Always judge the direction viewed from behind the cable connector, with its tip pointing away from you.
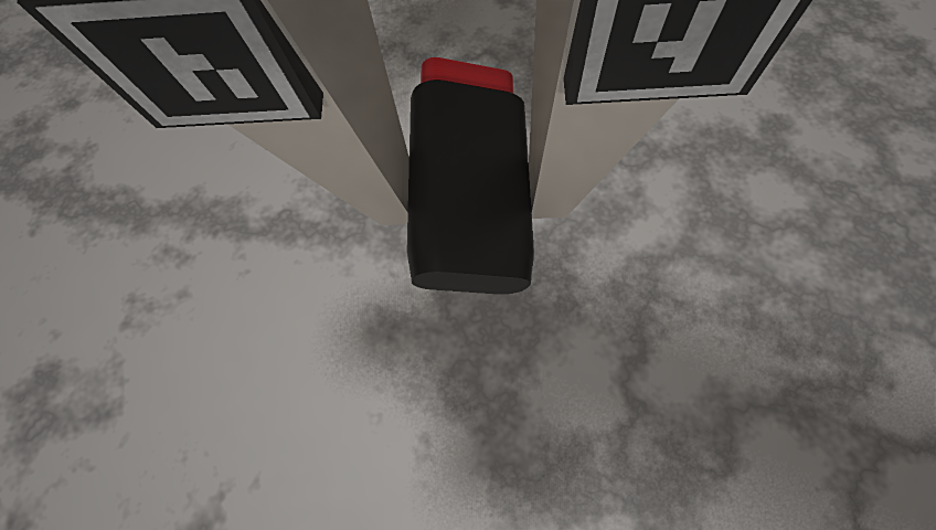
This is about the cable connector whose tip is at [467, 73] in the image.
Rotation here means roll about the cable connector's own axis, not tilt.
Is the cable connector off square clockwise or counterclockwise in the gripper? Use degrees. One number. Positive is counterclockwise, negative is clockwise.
-20.0
